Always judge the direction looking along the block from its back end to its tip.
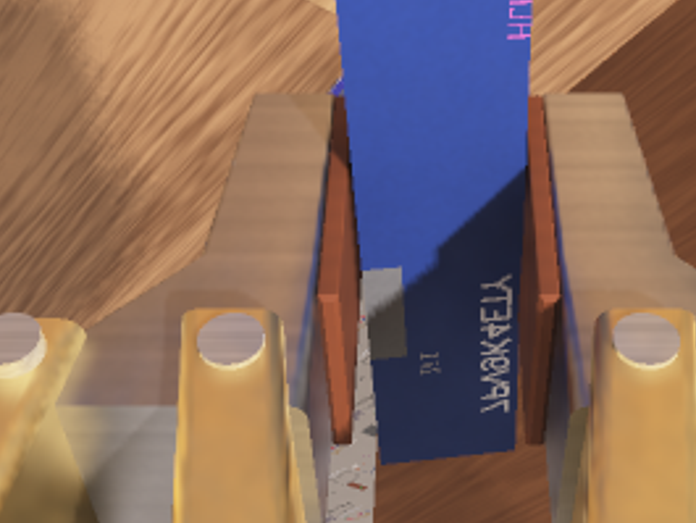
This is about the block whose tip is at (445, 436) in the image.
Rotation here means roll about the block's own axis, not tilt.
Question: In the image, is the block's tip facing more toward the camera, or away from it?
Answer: away

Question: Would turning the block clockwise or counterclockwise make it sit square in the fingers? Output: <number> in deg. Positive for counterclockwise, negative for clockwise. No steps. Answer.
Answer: -6

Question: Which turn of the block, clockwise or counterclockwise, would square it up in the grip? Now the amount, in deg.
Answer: clockwise, 6°
